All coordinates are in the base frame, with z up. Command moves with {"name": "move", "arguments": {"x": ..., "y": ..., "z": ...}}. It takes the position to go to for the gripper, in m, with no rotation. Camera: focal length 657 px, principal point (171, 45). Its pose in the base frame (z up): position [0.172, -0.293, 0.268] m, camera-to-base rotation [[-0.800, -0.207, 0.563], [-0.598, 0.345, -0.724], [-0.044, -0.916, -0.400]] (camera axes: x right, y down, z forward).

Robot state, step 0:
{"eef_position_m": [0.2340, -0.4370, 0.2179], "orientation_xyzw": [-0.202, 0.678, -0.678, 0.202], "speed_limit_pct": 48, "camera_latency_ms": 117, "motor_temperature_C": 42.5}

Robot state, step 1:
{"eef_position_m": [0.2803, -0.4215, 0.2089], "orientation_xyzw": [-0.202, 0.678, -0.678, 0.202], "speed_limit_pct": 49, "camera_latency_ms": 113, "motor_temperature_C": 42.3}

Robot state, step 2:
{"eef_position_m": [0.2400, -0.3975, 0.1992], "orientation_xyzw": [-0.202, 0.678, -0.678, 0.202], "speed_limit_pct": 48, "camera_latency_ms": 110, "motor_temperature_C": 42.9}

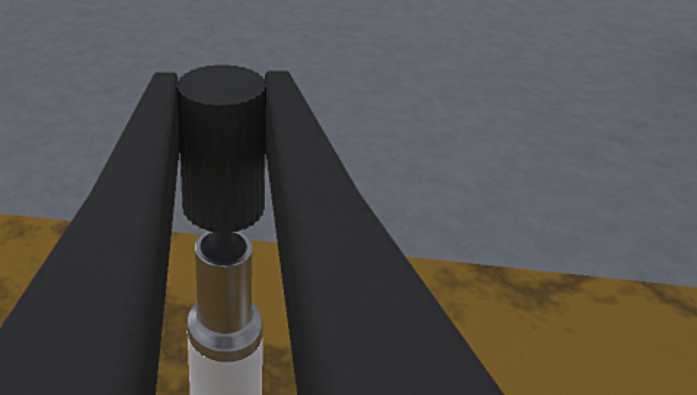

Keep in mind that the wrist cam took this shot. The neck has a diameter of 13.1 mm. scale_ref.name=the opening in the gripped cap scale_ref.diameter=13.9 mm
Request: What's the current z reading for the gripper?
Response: 0.1992 m

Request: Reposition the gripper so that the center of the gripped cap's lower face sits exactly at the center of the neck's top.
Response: {"name": "move", "arguments": {"x": 0.2397, "y": -0.3968, "z": 0.1886}}
